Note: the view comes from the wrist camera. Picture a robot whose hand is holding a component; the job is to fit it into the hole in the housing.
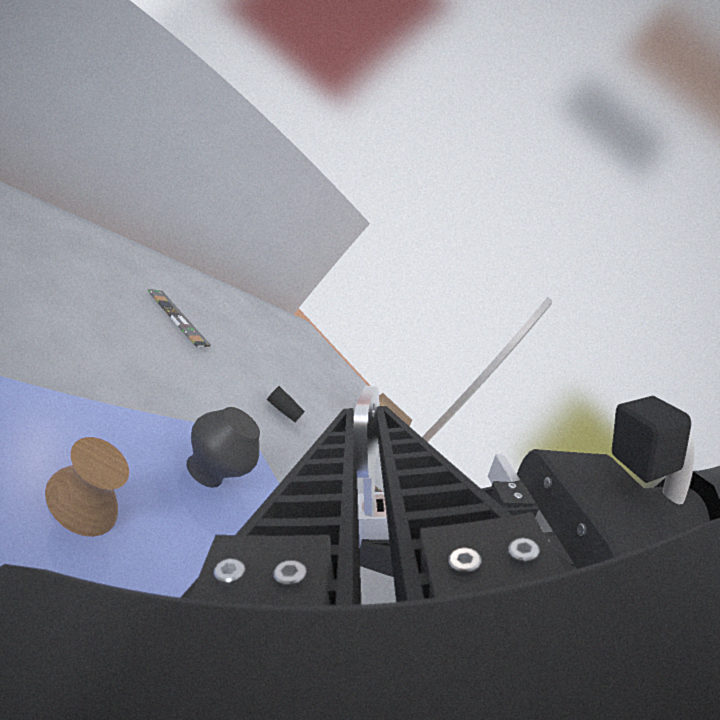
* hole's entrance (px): (380, 505)
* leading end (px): (370, 514)
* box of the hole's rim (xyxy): [375, 498, 384, 512]
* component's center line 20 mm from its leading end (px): (369, 462)
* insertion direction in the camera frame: [0.06, 0.95, 0.30]
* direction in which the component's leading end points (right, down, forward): [0.03, 0.95, 0.30]
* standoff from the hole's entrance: 0.010 m
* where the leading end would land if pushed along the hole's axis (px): (371, 536)
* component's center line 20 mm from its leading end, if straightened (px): (367, 462)

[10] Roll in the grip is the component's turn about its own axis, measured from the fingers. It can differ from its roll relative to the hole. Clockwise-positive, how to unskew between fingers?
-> -11°

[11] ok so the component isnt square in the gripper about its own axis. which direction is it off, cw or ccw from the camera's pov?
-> cw

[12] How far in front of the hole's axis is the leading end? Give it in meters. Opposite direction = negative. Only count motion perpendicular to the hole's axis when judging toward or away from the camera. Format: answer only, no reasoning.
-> 0.017

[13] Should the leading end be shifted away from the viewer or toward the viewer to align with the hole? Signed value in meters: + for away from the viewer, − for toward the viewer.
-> 0.017

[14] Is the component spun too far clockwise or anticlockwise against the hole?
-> clockwise

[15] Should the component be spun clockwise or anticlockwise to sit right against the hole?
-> anticlockwise

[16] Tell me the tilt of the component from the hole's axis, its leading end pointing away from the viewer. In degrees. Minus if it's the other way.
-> 0
